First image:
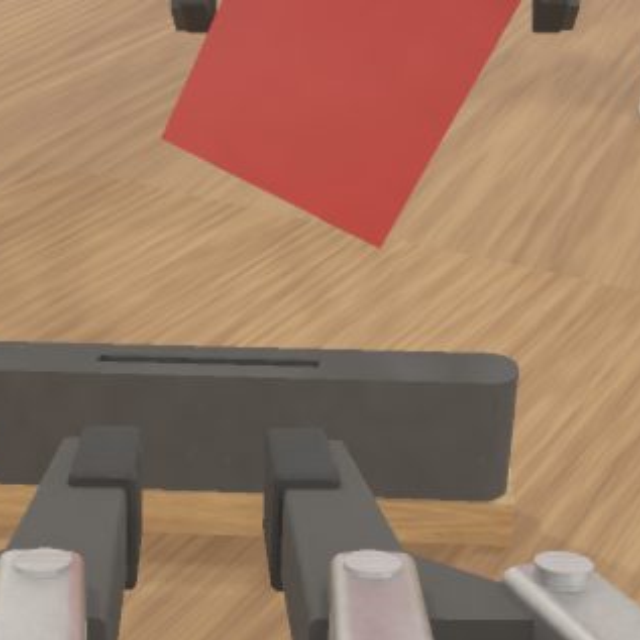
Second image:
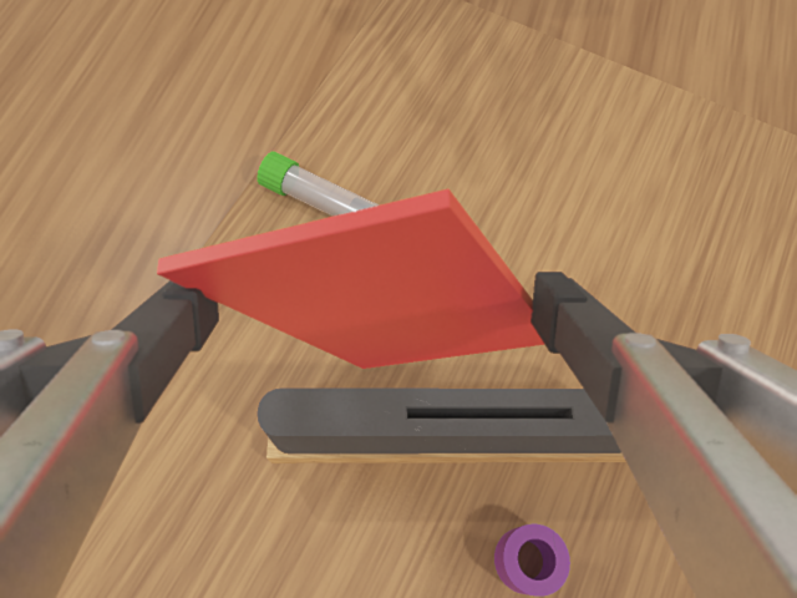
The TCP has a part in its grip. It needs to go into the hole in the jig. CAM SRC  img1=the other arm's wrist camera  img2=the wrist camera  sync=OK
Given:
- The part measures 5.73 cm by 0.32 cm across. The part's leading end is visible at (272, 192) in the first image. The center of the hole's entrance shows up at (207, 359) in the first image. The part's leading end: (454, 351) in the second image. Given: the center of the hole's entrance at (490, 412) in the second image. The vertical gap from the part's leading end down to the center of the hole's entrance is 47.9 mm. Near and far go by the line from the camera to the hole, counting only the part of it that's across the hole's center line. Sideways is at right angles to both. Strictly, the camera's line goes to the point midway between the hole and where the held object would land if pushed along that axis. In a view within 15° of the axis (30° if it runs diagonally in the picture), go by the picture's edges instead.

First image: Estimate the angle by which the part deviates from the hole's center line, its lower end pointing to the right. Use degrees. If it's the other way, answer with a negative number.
-27

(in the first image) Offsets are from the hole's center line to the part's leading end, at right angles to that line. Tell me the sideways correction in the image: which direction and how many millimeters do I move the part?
Left, 17.4 mm

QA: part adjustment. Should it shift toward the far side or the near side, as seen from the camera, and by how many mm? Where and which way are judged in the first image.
Far side, 8.5 mm

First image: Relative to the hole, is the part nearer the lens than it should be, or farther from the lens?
Nearer

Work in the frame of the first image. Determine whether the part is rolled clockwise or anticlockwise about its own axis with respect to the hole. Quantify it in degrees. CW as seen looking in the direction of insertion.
0 deg
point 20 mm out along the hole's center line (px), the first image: (204, 289)
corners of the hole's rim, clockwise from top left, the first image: (100, 353), (318, 359), (317, 366), (97, 360)
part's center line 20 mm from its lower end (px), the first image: (311, 115)
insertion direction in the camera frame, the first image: [0.03, 0.84, 0.55]
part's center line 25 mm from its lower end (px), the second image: (419, 327)
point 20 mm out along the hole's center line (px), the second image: (501, 398)
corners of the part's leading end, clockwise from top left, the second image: (363, 358), (556, 331), (558, 343), (363, 369)
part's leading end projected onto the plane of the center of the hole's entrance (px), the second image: (437, 395)
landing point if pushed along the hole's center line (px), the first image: (275, 373)
